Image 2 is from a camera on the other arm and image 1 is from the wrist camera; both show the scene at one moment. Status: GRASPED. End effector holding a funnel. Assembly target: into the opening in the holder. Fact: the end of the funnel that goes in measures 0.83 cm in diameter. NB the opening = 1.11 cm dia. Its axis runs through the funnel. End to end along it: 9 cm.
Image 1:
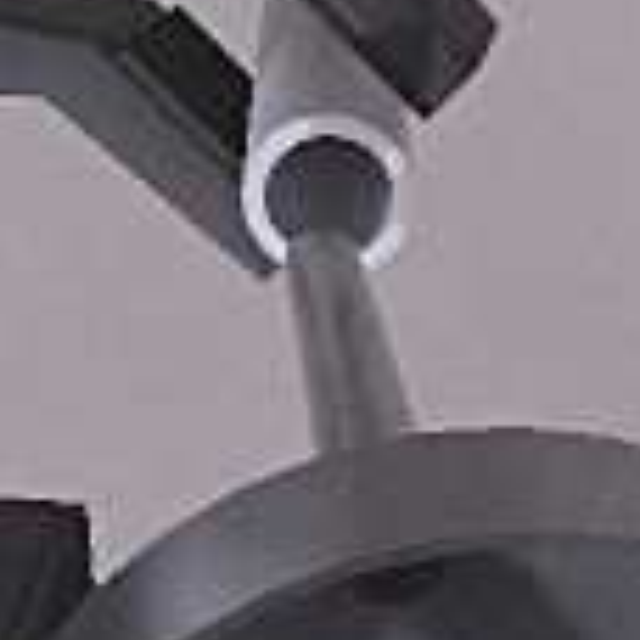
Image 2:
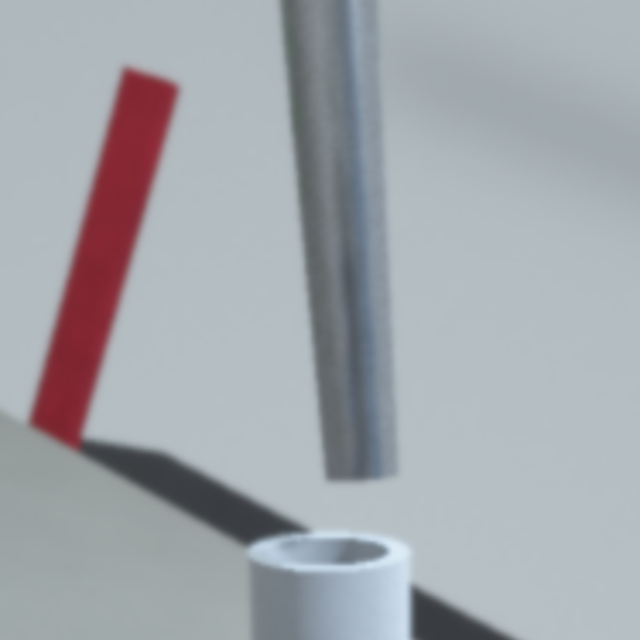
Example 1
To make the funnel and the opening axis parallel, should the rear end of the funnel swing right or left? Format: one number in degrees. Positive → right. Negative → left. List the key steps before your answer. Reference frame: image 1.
Leading end at (322, 267)
50 mm back along its center line: (398, 575)
If it were straight, that would be at (316, 578)
The difference has a component of 81.7 px right
At about 15.45 px/mm, that's 81.7 / 15.45 = 5.3 mm
Its rear end leans asin(5.3 / 50) = 6° that way, so its leading end points left
Answer: -6
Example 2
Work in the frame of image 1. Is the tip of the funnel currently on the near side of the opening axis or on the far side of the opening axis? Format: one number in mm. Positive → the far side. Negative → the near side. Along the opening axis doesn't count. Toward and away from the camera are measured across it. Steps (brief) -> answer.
Image 1: leading end at (322, 267), opening at (329, 198)
Image 2: leading end at (362, 477), opening at (328, 550)
Let g be the gap along the axis, d the offset away from image 1's camera, and s the offset to the right in image 1
s ≈ -0.4 mm
In image 1 it looks 5.7 mm out along the axis: 0.37 g + 0.93 d = 5.7
In image 2 it looks 6.5 mm out along the axis: 0.97 g + 0.15 d + 0.18 s = 6.5
Solving: g = 6.2 mm, d = 3.7 mm
Answer: 3.7
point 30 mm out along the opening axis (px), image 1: (327, 351)
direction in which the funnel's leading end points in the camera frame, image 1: [-0.19, -0.55, 0.81]
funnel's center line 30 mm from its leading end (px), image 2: (336, 108)
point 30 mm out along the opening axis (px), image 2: (325, 188)
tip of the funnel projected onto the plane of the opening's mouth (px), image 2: (362, 545)
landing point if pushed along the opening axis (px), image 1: (323, 238)
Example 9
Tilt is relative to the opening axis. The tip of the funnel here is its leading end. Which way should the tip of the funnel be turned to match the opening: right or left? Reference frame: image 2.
Left
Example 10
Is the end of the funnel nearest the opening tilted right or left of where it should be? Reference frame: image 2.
right
